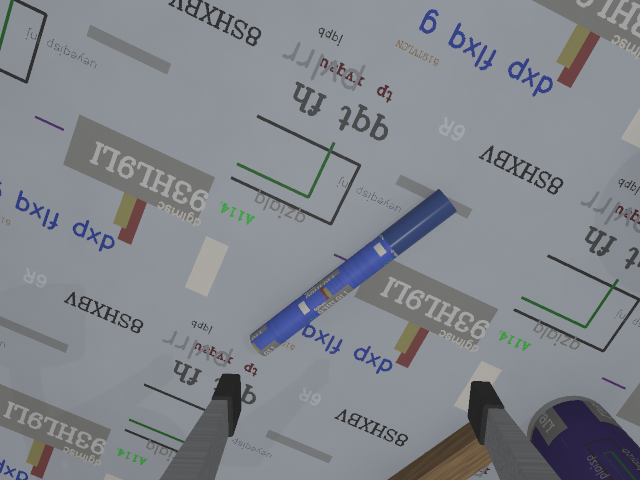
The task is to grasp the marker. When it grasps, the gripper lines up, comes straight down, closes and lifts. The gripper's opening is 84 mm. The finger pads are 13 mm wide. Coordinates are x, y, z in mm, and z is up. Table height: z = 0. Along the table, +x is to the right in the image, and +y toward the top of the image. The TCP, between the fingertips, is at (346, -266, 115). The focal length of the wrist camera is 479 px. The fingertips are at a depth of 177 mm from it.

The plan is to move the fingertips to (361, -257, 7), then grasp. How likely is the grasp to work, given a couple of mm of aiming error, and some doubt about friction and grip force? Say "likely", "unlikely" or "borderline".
borderline

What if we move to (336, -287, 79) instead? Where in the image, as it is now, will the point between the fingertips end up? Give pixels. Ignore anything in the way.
(329, 391)

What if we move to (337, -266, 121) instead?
(330, 405)
